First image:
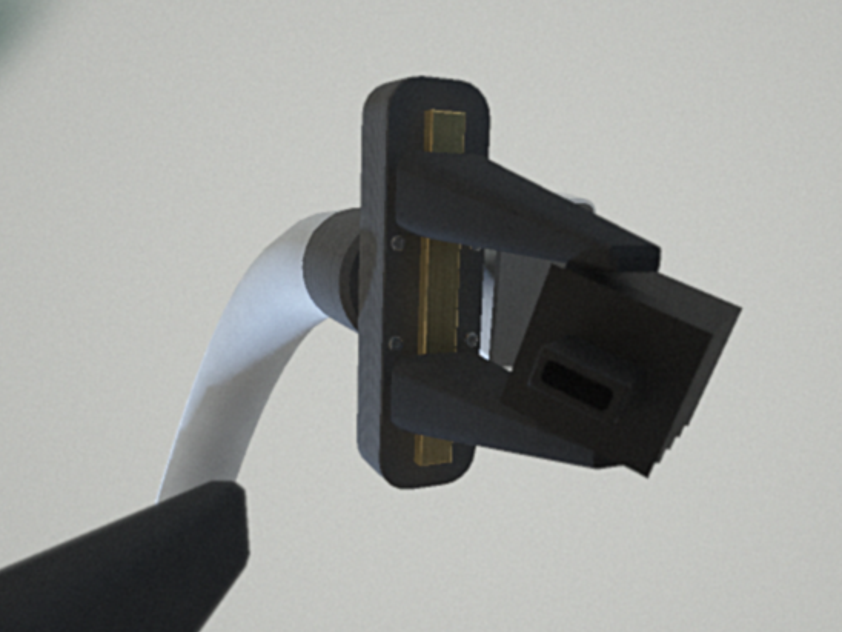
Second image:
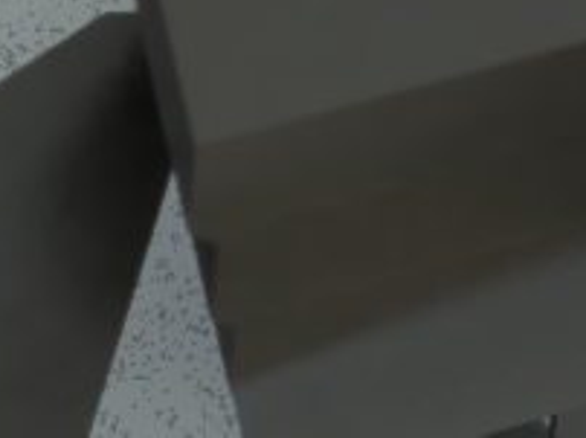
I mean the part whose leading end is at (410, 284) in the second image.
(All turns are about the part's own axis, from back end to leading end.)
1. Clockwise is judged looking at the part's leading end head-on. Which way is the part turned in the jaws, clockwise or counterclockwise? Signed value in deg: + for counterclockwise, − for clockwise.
-18
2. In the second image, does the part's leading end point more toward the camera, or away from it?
Away
